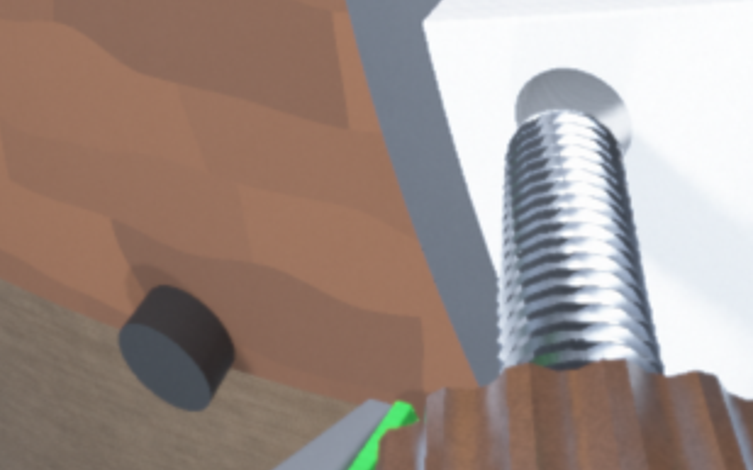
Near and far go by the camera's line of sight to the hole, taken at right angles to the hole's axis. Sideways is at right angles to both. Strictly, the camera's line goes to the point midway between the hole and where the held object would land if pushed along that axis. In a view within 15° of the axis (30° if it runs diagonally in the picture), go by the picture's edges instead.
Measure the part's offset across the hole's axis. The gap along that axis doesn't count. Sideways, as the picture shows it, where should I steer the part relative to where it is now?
Further left

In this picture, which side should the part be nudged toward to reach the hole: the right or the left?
It should be nudged toward the left.

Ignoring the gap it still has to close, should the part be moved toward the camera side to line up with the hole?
Yes

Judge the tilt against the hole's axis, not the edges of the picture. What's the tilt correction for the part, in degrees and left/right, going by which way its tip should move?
12.1° right

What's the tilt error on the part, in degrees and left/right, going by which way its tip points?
12.1° left

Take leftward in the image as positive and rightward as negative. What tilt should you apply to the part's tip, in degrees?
-12.1°
